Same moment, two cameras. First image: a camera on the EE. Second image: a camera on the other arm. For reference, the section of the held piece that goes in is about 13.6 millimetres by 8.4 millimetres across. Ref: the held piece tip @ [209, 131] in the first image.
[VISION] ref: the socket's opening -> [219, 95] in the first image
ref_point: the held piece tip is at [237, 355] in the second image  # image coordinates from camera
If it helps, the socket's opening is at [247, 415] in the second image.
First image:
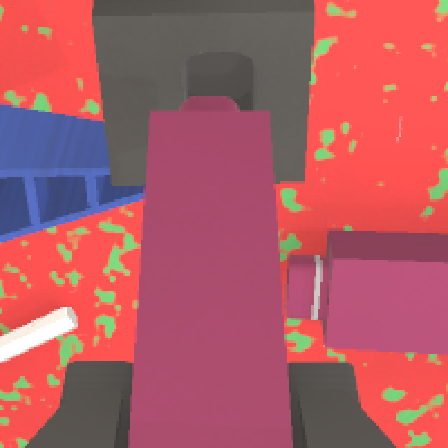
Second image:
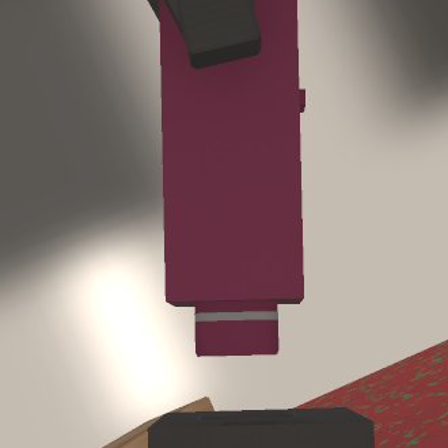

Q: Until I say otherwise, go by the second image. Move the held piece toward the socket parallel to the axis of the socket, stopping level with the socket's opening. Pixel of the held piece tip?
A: [238, 416]

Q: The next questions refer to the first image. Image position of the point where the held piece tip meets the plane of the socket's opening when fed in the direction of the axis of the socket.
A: [208, 88]

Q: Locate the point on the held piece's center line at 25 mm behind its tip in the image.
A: [209, 259]

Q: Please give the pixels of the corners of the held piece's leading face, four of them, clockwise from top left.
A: [180, 95], [238, 95], [235, 165], [181, 165]

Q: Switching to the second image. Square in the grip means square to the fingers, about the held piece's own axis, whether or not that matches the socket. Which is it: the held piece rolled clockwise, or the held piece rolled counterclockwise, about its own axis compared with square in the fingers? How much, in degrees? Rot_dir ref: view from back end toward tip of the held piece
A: 0°

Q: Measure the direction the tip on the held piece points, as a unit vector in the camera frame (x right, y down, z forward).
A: [0.03, 1.00, -0.10]

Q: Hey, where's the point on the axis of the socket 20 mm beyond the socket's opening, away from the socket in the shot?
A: [244, 295]

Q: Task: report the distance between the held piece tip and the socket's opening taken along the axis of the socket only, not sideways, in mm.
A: 10.0

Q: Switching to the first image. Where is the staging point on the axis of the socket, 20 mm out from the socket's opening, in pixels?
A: [221, 186]

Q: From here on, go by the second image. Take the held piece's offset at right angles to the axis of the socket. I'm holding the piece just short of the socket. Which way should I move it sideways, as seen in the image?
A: Right.

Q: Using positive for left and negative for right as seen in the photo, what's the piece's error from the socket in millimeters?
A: +1.4 mm

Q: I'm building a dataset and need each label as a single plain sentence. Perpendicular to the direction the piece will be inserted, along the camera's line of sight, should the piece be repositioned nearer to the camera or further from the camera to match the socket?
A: It should be repositioned further from the camera.

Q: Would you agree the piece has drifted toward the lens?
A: Yes

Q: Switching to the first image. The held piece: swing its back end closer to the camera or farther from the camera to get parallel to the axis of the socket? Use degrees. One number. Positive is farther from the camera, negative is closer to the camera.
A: 0

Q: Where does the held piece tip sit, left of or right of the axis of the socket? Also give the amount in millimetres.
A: 1.6 mm left

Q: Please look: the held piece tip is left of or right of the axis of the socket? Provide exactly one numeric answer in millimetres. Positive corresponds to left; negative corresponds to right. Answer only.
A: 1.6
